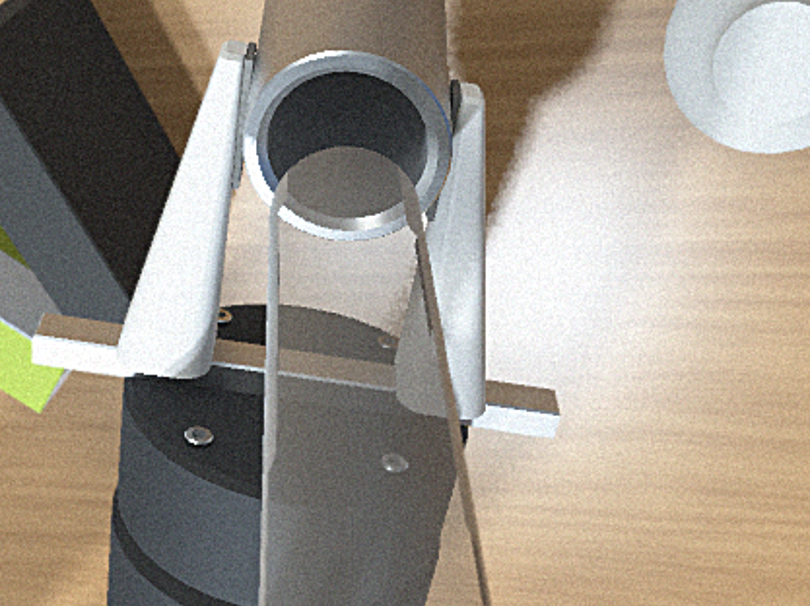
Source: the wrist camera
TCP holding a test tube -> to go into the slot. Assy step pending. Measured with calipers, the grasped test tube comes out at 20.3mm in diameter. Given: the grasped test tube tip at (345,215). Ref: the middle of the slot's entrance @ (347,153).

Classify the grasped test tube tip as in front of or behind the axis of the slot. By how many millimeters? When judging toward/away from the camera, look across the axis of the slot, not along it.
2.5 mm in front
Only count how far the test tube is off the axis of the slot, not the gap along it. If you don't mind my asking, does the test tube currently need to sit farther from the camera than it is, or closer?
farther
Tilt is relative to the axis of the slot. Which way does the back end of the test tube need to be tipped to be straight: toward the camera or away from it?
The back end needs to be tipped away from the camera.
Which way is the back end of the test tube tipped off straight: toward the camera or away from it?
The back end is tipped toward the camera.
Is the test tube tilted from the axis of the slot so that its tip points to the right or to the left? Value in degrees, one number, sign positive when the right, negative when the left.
-3
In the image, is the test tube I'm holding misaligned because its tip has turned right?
No
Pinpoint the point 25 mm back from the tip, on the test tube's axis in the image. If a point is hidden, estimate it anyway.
(352,313)
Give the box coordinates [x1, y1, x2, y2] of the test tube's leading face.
[277, 151, 412, 276]
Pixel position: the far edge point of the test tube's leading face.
(342,276)
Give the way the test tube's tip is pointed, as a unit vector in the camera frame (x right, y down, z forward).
[-0.06, -0.66, 0.75]
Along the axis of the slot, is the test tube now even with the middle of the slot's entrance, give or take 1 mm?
No
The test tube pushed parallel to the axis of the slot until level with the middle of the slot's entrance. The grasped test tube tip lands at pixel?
(349,138)
